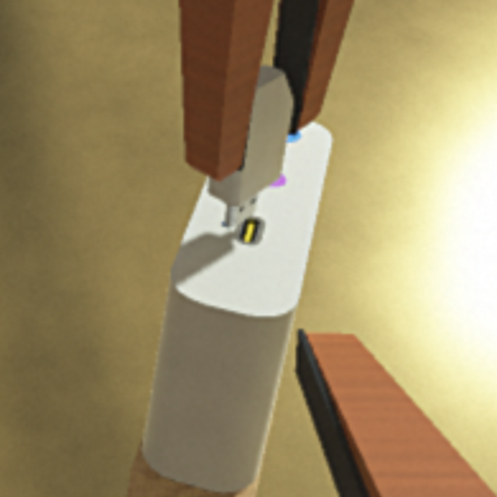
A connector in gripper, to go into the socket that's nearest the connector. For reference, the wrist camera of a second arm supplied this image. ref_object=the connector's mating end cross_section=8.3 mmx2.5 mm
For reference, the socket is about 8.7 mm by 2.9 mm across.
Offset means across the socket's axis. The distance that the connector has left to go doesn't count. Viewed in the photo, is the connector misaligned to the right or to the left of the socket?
Left
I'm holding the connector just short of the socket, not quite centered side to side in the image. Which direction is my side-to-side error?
Leftward.
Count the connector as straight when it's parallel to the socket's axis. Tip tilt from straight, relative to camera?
5° away from the camera.
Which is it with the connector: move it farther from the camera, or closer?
Move it farther from the camera, 2.2 mm.
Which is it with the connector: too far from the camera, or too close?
Too close to the camera, 2.2 mm.
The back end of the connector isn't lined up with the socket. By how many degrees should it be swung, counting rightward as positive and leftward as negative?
+2°
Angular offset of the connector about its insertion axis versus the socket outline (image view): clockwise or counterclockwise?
clockwise
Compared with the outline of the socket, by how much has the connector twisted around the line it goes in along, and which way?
Clockwise, 26°.
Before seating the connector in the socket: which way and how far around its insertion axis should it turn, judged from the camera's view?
counterclockwise 26°
